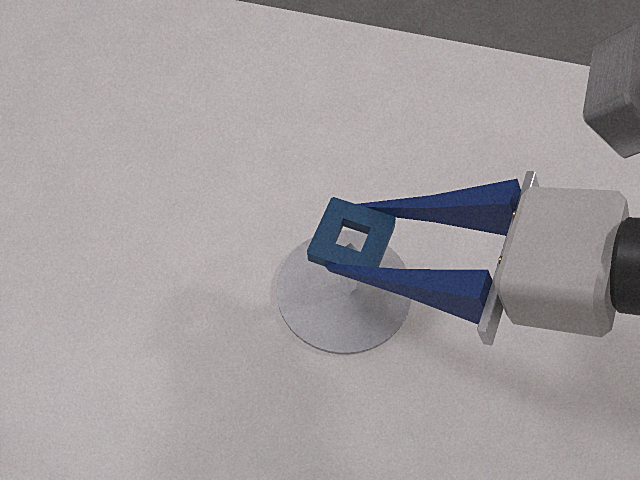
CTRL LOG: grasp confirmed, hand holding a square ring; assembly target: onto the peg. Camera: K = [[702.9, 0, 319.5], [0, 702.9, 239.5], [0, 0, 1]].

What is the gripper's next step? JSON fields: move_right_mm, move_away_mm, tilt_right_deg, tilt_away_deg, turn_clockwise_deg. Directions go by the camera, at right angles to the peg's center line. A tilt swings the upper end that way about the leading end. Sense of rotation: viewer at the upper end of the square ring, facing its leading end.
{"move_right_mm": -0.9, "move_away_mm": -2.0, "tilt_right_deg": 1, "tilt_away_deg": 1, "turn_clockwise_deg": 29}
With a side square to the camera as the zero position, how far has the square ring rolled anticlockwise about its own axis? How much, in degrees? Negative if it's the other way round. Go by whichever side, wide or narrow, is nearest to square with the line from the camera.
-20
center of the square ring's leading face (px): (351, 242)
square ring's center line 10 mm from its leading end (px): (351, 236)
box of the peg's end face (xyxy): [340, 242, 358, 258]
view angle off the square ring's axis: 29°
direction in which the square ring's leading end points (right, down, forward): [0.03, 0.48, 0.88]
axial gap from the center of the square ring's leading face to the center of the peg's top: 8.2 mm
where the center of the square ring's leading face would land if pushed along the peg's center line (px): (351, 248)
